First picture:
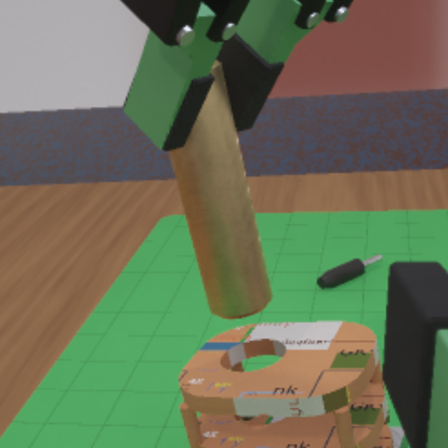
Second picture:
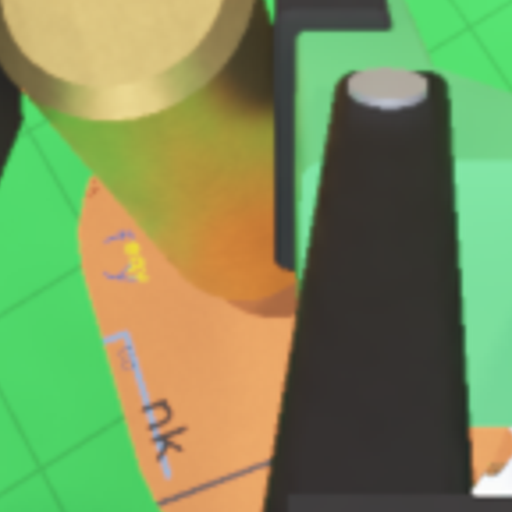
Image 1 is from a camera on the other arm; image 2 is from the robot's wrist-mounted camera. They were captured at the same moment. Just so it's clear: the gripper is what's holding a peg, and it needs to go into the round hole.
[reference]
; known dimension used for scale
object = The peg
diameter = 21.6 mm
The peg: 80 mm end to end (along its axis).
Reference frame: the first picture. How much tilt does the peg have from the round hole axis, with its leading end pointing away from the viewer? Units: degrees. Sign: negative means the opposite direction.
+0.2
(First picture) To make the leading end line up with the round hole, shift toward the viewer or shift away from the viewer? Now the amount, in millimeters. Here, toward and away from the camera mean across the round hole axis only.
away, 3.1 mm
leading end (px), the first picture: [242, 307]
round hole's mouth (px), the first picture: [253, 354]
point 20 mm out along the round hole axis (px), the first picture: [241, 302]
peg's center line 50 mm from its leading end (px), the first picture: [207, 163]
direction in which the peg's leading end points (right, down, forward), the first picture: [0.22, 0.91, 0.36]
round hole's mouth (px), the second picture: [277, 234]
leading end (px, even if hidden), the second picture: [244, 218]
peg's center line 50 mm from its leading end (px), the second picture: [179, 98]
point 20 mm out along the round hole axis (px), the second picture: [261, 200]
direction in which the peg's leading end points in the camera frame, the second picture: [0.11, 0.41, 0.91]
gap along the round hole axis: 19.7 mm
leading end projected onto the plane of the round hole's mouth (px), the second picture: [261, 250]
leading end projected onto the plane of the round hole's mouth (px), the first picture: [254, 358]
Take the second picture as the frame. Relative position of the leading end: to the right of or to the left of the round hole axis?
left
